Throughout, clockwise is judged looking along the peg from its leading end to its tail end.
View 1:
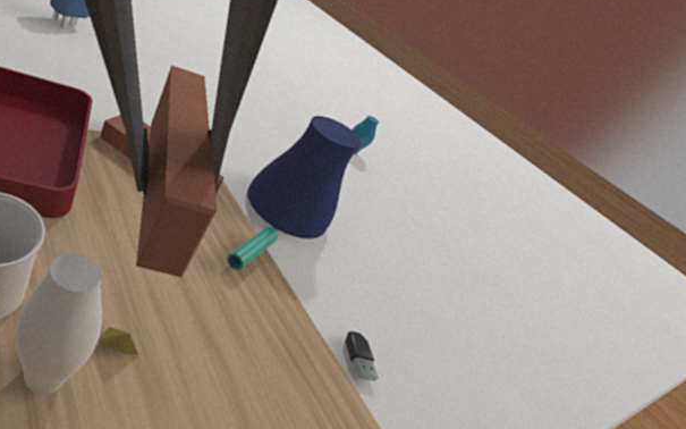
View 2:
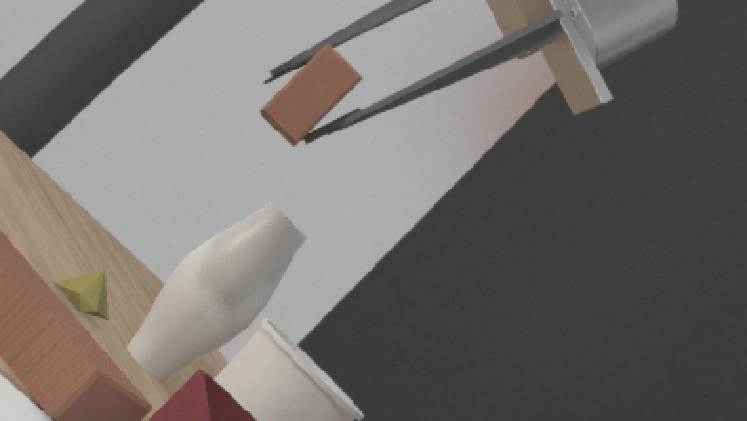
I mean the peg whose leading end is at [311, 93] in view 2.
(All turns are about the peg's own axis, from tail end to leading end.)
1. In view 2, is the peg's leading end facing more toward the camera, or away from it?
toward
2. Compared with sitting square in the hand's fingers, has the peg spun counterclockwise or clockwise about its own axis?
counterclockwise
